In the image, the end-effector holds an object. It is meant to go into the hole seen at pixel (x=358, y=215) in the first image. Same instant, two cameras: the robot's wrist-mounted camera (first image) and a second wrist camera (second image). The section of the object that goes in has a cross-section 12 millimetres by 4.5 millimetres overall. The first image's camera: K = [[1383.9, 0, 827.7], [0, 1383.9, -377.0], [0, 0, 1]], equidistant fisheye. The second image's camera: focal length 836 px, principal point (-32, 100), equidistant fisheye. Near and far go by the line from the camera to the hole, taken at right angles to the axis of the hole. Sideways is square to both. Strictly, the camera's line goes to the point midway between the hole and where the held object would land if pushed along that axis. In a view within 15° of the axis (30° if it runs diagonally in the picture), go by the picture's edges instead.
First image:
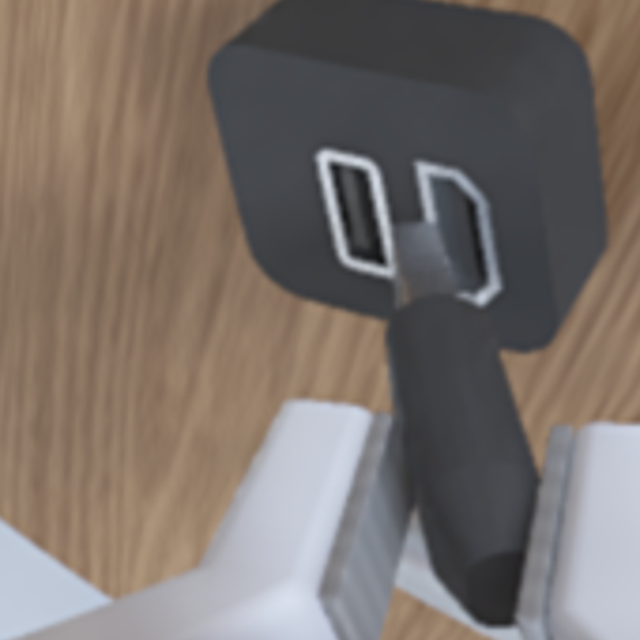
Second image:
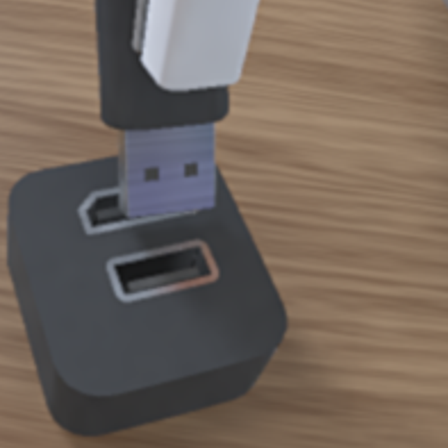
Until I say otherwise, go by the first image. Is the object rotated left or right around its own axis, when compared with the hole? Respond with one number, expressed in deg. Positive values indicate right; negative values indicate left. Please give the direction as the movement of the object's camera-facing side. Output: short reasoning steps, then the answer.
Across its leading end, its midline runs from (392, 272) to (440, 268)
Matched to the hole, that would run from (393, 274) to (440, 266)
So it's rolled about 7° right
Final answer: +7

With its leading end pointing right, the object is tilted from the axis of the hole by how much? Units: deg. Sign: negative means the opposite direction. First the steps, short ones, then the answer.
Leading end at (416, 270)
30 mm back along its center line: (482, 515)
If it were straight, that would be at (252, 488)
The difference has a component of 194.0 px right
At about 13.15 px/mm, that's 194.0 / 13.15 = 14.8 mm
Its tail end leans asin(14.8 / 30) = 30° that way, so its leading end points left
Final answer: -30

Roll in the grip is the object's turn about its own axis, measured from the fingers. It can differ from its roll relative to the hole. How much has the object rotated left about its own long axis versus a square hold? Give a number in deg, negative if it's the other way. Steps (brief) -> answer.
Across its leading end, its midline runs from (392, 272) to (440, 268)
Square in the fingers, that would run from (393, 275) to (440, 265)
So it's rolled about 8° right
Final answer: -8
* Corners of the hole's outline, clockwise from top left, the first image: (326, 158), (369, 168), (390, 269), (348, 258)
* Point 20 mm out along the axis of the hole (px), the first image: (249, 342)
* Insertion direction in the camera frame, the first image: [0.21, -0.22, 0.95]
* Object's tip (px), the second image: (167, 208)
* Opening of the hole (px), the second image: (163, 270)
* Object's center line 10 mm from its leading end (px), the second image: (165, 135)
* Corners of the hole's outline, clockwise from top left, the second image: (112, 265), (199, 245), (212, 275), (123, 296)
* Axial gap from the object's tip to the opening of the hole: 2.9 mm
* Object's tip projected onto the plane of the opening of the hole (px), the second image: (163, 221)
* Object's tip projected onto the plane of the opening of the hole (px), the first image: (430, 252)

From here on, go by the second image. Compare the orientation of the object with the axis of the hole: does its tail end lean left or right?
Left

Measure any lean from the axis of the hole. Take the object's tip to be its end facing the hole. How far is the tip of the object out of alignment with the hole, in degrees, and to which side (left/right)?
15 degrees, right
